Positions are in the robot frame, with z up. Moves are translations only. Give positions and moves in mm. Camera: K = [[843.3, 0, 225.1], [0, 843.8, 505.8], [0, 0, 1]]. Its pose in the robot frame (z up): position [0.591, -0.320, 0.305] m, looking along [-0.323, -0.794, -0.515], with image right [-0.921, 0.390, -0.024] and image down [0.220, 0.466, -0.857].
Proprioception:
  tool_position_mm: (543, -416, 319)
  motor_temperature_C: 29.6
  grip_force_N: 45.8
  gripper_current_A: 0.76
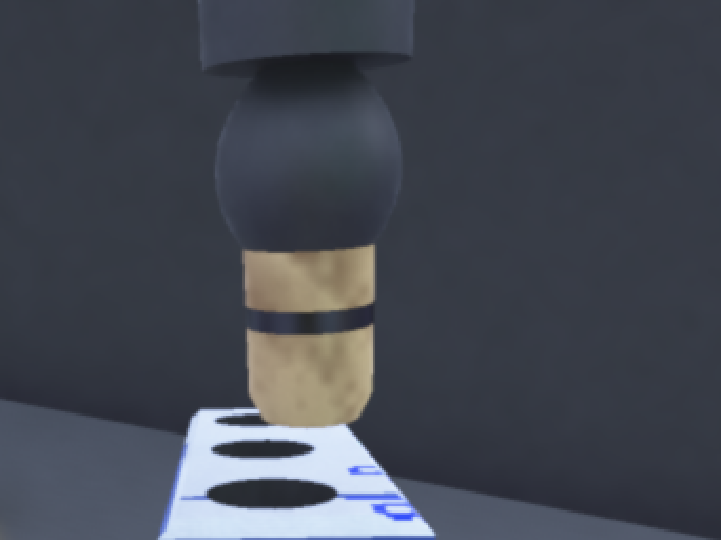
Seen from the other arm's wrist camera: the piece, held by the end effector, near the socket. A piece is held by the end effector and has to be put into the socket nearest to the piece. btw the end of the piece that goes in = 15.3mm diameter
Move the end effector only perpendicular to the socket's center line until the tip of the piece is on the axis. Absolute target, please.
(549, -415, 320)
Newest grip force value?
45.8 N
